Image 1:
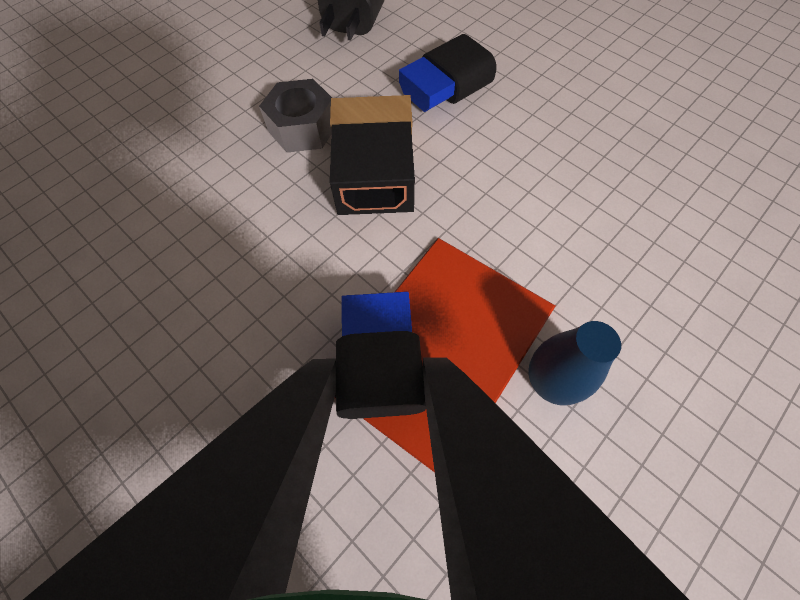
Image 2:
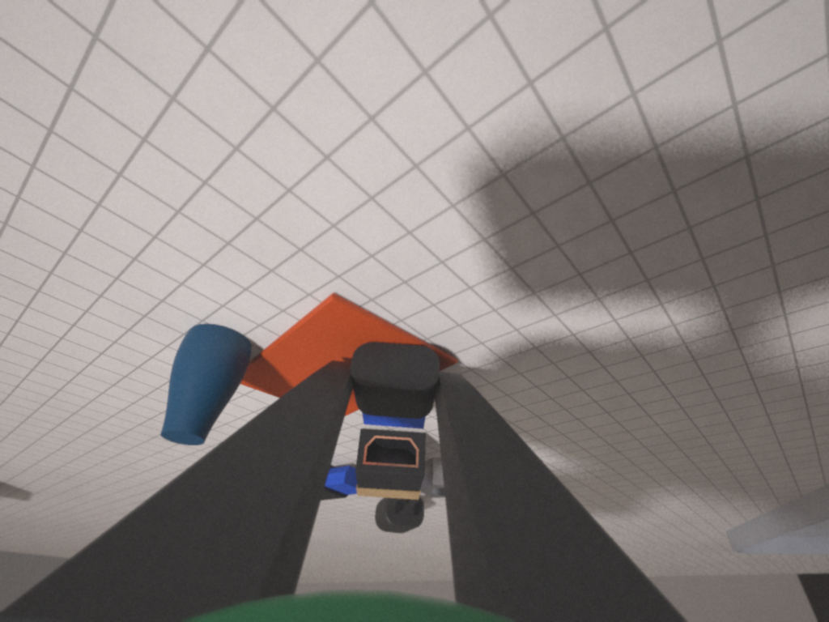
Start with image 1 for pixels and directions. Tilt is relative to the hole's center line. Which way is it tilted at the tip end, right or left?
left
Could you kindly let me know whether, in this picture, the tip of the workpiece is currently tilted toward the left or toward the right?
The tip is tilted toward the left.
